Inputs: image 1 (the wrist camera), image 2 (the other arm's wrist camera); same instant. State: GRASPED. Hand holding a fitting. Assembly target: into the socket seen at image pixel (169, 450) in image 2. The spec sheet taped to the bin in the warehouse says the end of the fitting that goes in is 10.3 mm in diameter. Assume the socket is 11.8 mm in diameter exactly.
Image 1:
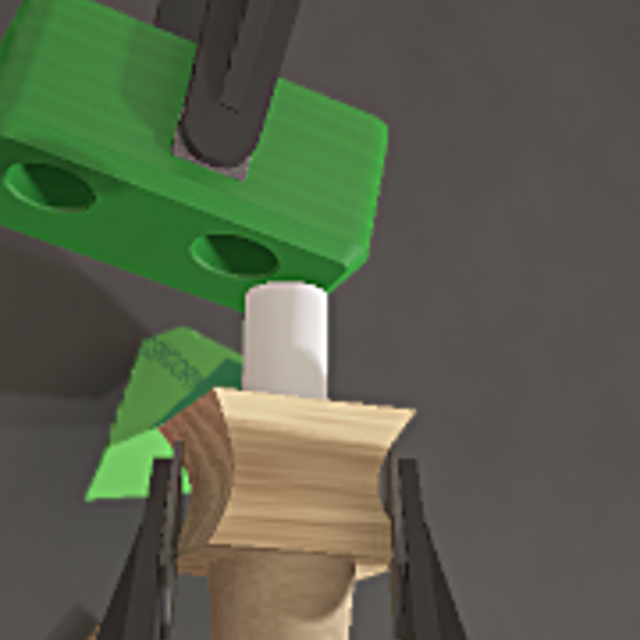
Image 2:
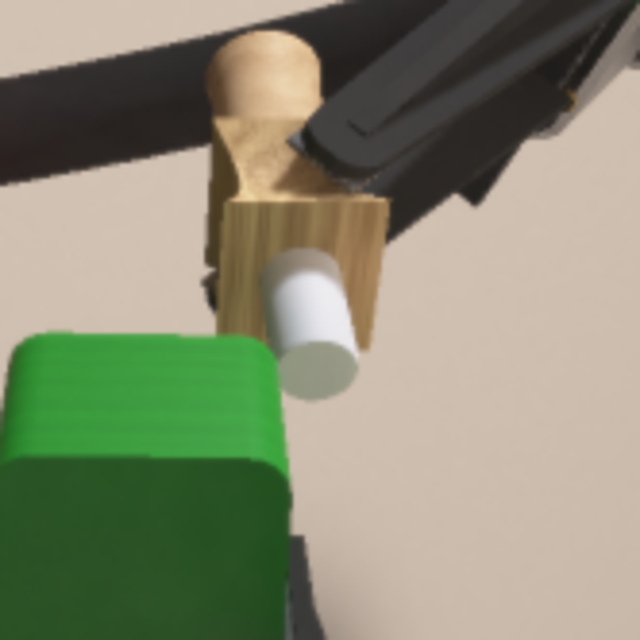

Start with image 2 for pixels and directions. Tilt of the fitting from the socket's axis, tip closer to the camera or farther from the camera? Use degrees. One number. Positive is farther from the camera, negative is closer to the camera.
13
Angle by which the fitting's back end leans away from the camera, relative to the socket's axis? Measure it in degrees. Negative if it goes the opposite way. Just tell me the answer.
-13
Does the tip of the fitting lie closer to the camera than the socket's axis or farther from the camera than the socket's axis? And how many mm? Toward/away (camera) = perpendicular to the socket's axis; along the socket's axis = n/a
1.0 mm closer
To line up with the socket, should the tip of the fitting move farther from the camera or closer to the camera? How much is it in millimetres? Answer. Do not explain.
1.0 mm farther
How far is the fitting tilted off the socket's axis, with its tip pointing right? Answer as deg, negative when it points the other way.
2
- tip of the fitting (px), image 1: [286, 294]
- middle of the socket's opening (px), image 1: [234, 257]
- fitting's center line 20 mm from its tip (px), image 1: [283, 458]
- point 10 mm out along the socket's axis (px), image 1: [219, 323]
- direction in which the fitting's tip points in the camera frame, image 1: [-0.01, -0.86, 0.52]
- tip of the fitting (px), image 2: [316, 371]
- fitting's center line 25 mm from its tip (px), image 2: [290, 227]
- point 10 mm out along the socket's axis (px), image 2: [168, 397]
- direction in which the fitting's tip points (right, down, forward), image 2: [0.07, 0.53, -0.84]
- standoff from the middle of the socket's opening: 11.5 mm
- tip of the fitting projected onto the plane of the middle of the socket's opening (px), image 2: [325, 431]
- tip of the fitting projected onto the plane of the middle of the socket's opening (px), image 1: [303, 215]
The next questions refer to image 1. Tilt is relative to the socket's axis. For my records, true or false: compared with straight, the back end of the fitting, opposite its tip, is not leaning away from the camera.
False
